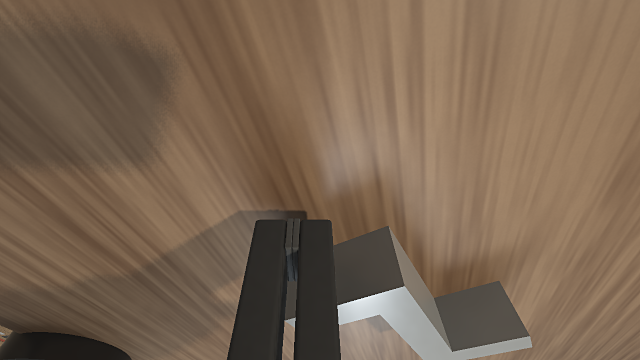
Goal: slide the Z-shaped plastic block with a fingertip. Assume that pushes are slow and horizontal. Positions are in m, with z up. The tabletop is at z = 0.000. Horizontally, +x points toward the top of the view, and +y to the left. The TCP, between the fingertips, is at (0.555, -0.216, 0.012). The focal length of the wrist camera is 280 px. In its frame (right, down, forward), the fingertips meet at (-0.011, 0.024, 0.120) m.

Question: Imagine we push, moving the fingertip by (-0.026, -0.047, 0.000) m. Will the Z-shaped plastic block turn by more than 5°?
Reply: Yes.

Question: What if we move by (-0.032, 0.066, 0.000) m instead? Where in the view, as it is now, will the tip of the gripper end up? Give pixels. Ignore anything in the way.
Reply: (165, 279)
